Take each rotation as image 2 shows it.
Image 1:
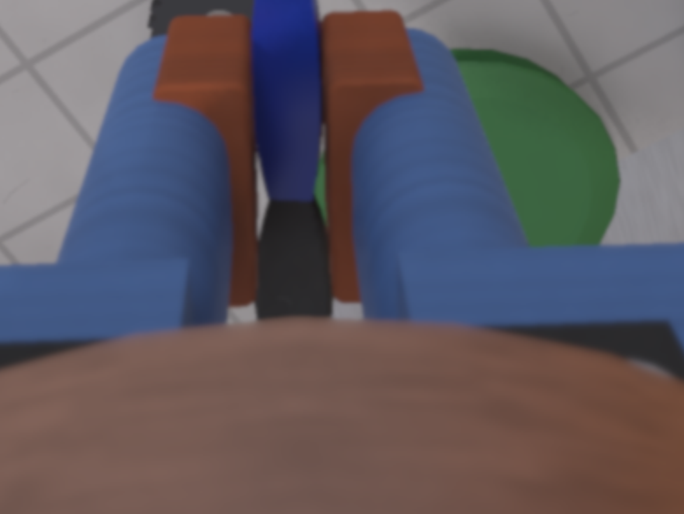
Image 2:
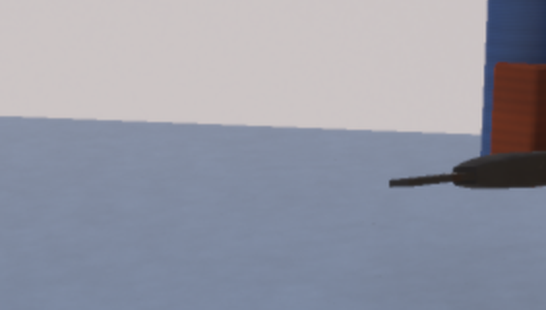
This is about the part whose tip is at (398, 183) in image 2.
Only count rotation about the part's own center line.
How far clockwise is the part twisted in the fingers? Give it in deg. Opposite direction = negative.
-8
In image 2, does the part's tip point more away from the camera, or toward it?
Toward
